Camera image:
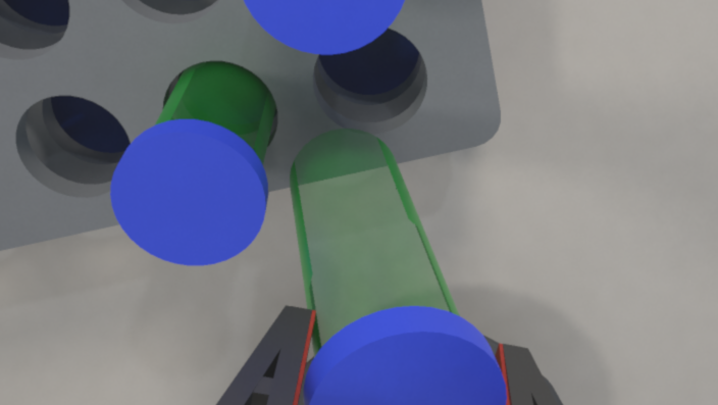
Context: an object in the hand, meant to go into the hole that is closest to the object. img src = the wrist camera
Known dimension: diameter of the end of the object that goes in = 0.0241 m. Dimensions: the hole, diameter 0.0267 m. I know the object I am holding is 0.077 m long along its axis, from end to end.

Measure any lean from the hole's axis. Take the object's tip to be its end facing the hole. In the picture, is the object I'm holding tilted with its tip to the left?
Yes
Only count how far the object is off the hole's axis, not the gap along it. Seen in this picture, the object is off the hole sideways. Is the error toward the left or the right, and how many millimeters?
Toward the left, 6 mm
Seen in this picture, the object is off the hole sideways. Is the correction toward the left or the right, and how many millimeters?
Toward the right, 6 mm
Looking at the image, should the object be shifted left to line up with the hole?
No
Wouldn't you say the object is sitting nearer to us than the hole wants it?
No
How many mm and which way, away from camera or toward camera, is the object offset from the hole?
16 mm away from the camera.
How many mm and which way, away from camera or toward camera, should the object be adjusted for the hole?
16 mm toward the camera.
